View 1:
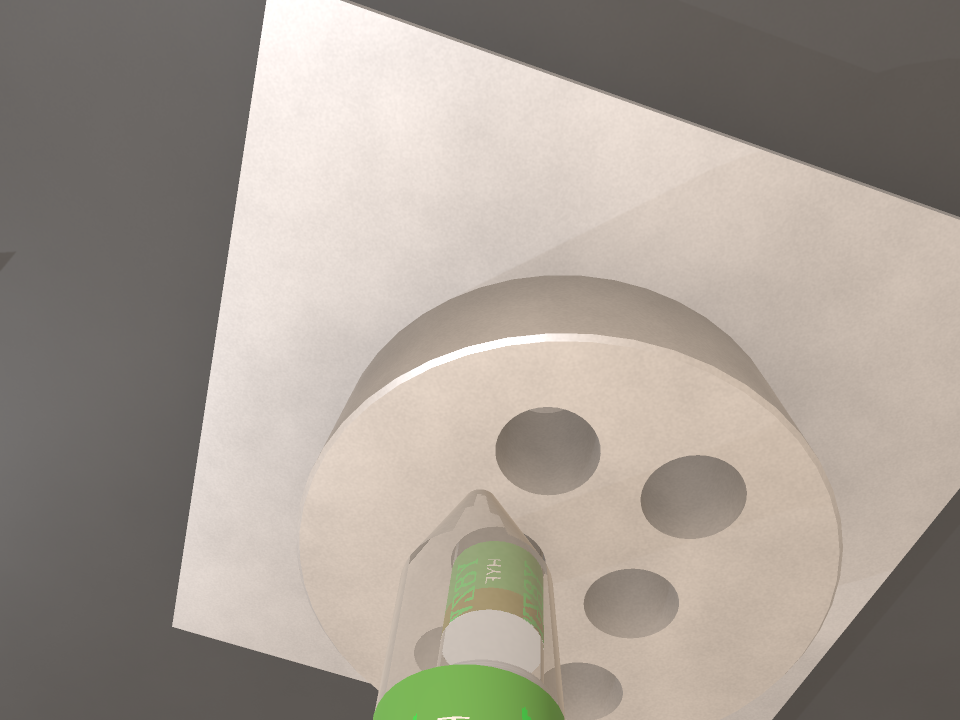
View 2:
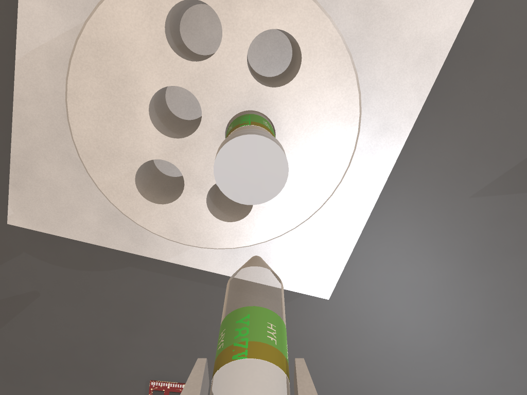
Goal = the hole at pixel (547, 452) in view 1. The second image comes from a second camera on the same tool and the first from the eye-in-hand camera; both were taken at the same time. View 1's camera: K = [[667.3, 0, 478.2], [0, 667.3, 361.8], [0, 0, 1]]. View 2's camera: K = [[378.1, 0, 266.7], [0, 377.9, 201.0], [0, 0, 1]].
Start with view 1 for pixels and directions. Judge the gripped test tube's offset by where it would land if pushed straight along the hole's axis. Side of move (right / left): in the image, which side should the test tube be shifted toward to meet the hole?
Right

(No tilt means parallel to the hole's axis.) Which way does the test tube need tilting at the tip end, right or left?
Right

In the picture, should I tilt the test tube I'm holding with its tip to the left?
No

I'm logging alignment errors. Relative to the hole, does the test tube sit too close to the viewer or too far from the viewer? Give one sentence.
It sits too close to the viewer.
